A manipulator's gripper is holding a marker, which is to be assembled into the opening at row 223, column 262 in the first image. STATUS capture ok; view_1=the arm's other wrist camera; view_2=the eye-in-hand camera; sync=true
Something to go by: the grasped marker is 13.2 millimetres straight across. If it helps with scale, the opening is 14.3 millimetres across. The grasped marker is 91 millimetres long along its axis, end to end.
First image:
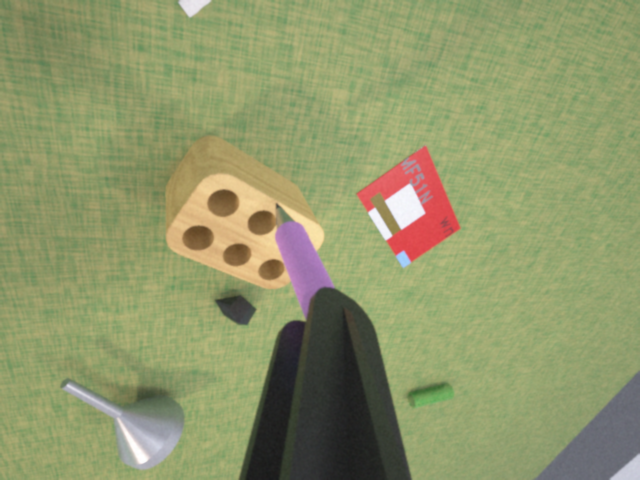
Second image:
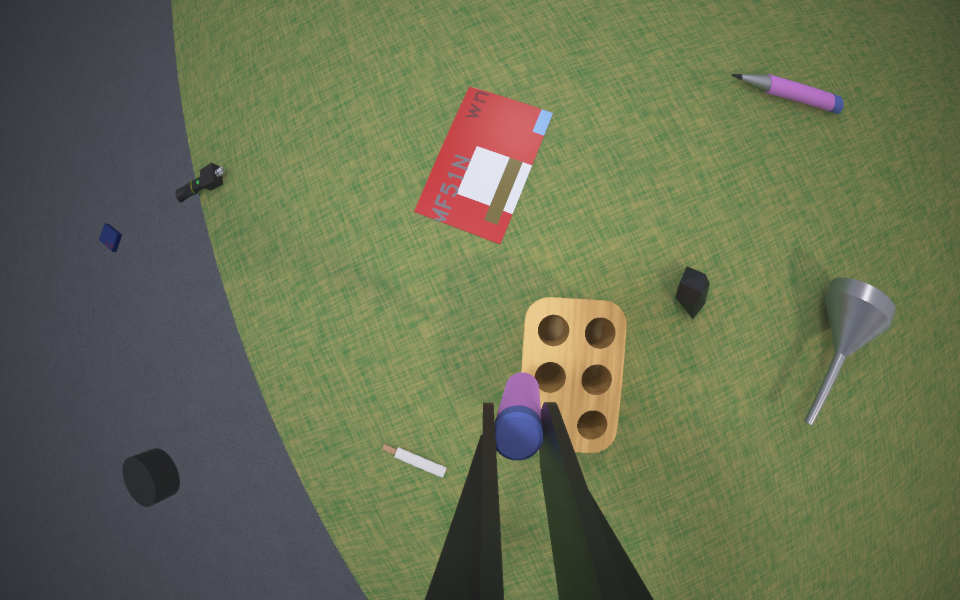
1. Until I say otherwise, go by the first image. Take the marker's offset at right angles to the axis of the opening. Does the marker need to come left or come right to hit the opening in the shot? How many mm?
Left, 9.8 mm
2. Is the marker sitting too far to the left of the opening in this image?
No
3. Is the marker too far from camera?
No
